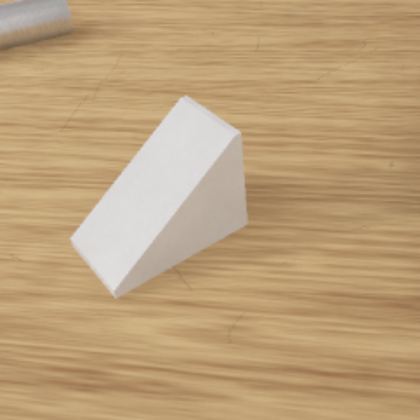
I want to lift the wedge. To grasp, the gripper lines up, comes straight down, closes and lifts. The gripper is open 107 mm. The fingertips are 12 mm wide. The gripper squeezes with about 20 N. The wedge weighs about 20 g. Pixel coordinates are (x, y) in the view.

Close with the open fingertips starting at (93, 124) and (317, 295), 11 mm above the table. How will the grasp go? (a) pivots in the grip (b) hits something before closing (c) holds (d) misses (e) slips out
c
